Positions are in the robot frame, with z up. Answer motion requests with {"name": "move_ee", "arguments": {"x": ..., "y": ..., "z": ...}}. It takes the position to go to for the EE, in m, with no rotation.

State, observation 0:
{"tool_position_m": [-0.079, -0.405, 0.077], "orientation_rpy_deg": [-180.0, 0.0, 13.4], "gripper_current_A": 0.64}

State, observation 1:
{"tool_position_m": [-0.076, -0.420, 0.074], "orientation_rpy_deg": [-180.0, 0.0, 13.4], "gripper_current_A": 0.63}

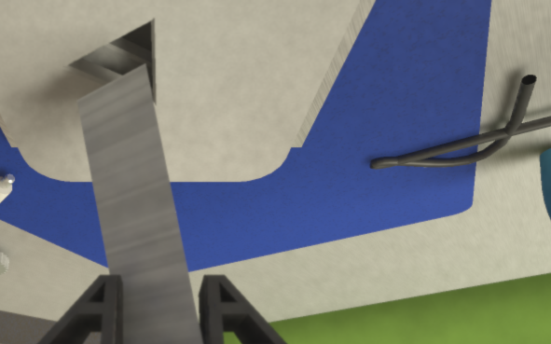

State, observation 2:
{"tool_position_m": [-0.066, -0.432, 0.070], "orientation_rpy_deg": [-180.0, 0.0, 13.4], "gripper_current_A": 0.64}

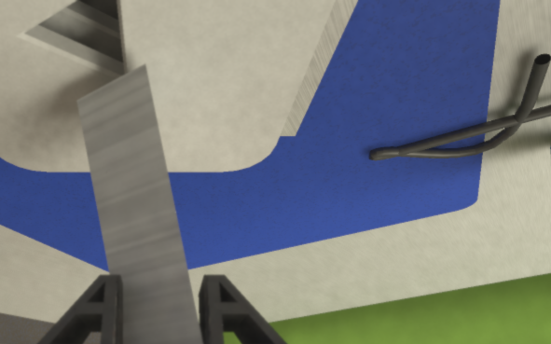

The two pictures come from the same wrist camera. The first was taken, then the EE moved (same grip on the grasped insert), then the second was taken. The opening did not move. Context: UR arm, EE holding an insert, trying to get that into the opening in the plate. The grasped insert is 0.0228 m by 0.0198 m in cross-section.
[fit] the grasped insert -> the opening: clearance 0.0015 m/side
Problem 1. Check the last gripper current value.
0.64 A
